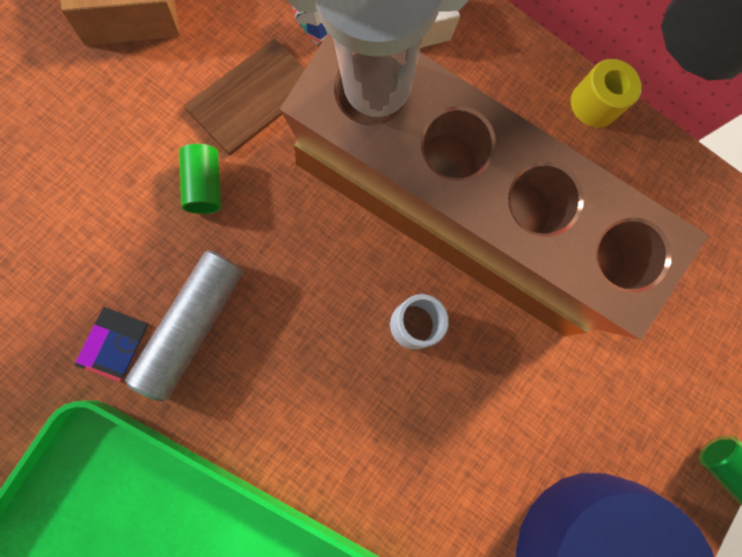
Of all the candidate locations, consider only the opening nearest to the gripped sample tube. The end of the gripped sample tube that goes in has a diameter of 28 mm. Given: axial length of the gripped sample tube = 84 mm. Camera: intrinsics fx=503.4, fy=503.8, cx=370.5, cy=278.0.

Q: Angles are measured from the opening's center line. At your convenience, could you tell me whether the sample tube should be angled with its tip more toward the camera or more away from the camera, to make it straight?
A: Toward
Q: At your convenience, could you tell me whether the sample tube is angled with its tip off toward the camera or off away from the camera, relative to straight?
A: Away
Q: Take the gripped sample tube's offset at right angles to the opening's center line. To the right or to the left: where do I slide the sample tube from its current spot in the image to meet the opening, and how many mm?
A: To the left, 2.7 mm
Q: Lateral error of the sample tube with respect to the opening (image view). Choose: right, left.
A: Right
